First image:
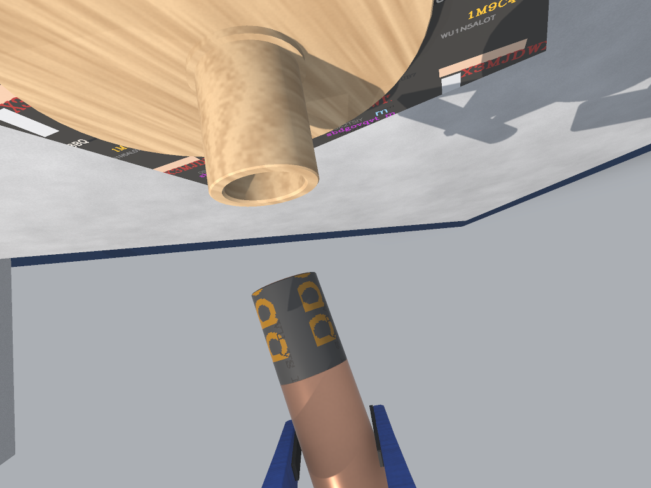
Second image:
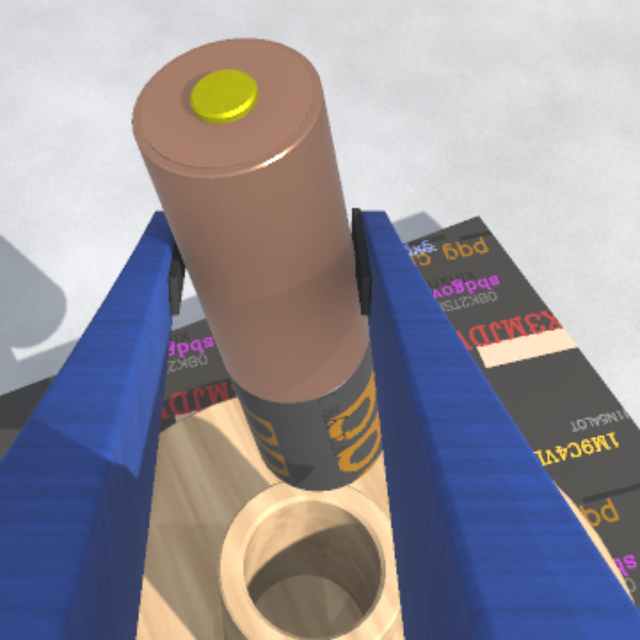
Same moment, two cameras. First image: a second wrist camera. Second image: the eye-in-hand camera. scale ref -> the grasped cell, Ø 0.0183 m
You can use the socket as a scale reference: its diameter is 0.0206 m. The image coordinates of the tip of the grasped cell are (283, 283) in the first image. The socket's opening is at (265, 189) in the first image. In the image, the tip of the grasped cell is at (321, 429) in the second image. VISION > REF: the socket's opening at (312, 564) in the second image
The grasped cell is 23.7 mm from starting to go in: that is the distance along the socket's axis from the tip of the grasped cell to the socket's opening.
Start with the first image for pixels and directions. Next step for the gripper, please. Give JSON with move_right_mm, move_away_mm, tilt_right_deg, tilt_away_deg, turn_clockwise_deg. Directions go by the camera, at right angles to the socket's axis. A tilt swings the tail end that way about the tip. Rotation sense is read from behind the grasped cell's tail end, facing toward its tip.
{"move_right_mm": -0.8, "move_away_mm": -9.6, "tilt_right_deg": -10, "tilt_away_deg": 2, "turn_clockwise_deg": 0}
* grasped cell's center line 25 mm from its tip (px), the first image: (315, 374)
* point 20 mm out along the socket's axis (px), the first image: (277, 264)
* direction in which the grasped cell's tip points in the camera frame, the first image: [-0.34, -0.92, 0.19]
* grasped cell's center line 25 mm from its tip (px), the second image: (293, 332)
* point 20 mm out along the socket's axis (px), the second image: (316, 507)
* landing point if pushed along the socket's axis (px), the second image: (316, 503)
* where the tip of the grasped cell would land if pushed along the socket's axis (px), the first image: (270, 200)
